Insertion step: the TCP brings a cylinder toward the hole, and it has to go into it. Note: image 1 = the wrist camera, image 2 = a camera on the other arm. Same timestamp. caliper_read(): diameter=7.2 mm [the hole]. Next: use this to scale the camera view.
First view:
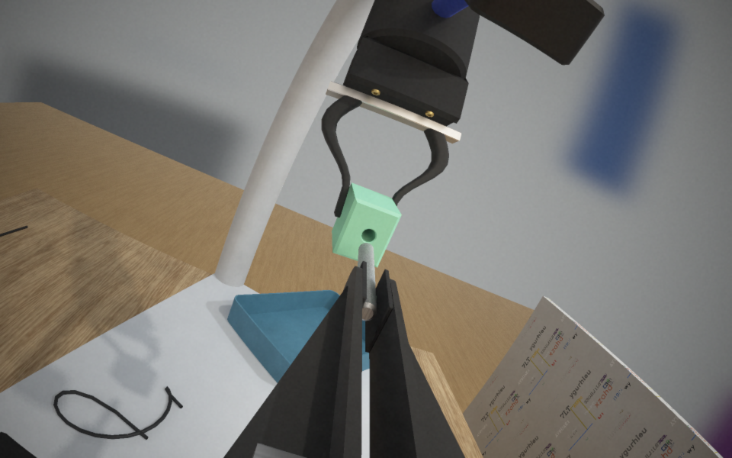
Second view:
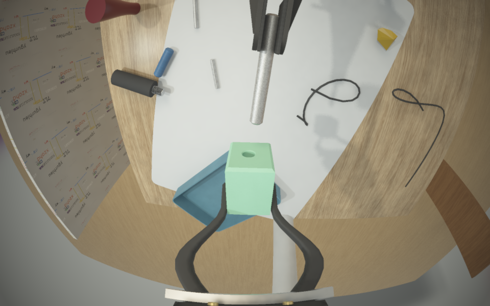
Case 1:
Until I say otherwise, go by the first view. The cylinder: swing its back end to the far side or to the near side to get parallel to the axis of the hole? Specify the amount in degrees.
Far side, 4°

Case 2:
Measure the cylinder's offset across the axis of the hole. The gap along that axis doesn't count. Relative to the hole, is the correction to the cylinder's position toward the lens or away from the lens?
Away from the lens

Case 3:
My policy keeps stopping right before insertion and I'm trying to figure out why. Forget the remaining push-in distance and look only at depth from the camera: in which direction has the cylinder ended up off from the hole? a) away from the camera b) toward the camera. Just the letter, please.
b

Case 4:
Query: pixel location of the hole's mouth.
(368, 236)

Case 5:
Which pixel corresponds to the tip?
(366, 248)

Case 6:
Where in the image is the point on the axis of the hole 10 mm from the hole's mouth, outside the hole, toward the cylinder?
(370, 243)

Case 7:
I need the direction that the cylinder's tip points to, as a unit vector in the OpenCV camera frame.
[0.00, -0.31, 0.95]

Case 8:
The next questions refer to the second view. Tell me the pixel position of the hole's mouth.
(248, 153)

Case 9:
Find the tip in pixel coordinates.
(255, 123)

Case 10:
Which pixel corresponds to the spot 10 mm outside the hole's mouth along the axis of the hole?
(249, 137)

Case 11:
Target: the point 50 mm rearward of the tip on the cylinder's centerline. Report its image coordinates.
(270, 26)

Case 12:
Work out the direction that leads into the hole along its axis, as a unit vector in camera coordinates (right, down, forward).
[-0.01, 0.87, 0.50]

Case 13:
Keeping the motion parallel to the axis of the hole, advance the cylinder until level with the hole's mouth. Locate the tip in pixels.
(254, 153)

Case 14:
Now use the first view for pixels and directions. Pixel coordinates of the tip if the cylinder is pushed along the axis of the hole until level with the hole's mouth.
(362, 234)

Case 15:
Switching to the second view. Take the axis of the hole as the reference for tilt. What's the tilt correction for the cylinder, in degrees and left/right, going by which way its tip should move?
6° right

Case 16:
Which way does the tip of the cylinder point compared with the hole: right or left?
Left
